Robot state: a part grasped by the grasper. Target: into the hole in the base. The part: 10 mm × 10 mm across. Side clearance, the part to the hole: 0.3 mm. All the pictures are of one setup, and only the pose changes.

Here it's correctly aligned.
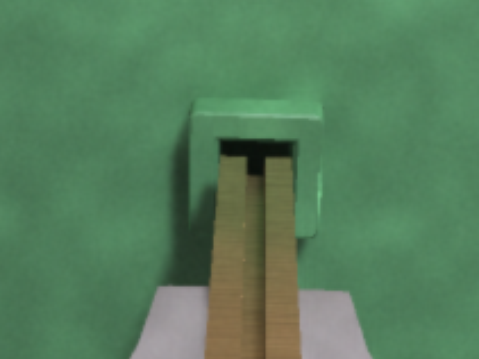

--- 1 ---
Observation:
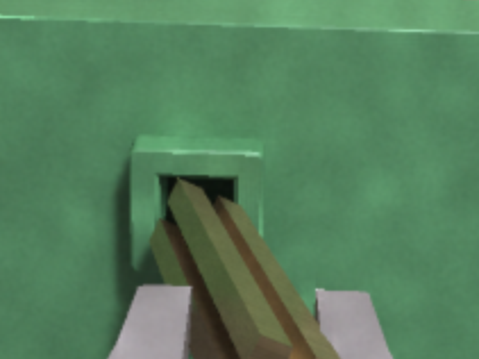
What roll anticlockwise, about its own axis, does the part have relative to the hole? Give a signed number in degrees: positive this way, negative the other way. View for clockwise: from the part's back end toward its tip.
-25

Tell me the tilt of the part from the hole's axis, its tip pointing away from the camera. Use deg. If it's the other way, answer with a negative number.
6
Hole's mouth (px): [196, 214]
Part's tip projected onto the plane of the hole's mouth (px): [196, 215]

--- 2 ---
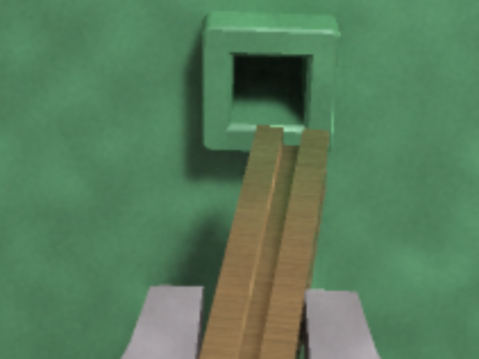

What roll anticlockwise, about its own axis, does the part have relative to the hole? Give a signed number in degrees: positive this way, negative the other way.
0

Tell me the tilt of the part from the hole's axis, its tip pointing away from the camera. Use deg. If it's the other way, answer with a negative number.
-3
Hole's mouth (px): [268, 93]
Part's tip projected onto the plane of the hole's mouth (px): [290, 126]

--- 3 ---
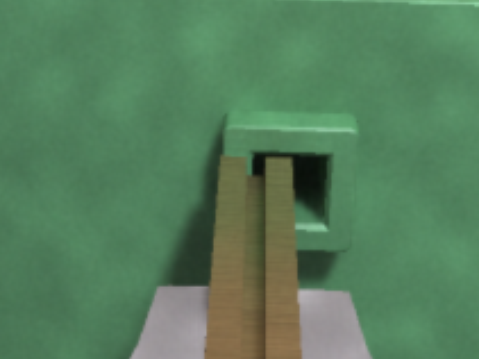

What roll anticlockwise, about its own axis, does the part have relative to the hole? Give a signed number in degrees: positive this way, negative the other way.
0

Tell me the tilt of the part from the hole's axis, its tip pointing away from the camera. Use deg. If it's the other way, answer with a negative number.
0
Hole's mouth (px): [288, 191]
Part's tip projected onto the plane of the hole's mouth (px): [255, 184]

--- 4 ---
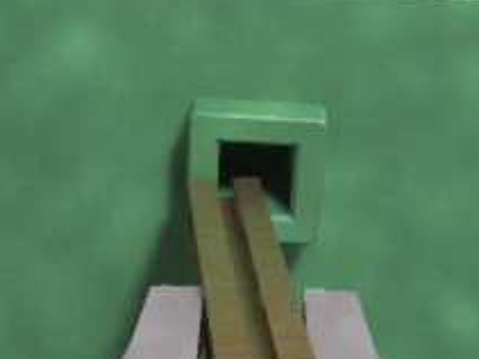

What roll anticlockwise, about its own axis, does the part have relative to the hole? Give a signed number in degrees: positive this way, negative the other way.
3

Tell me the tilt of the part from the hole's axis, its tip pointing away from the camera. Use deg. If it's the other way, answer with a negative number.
6
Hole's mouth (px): [254, 181]
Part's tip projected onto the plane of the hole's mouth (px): [223, 207]

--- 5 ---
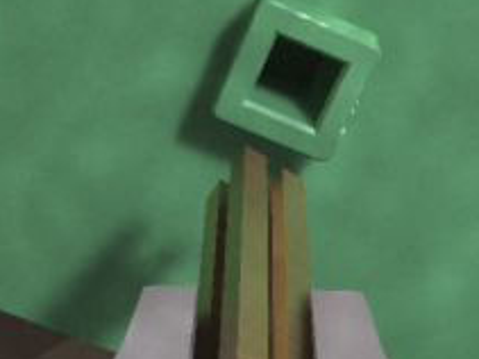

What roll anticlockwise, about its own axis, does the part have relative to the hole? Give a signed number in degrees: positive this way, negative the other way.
-10

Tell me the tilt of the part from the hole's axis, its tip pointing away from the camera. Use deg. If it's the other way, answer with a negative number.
0
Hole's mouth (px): [295, 83]
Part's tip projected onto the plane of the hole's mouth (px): [255, 158]
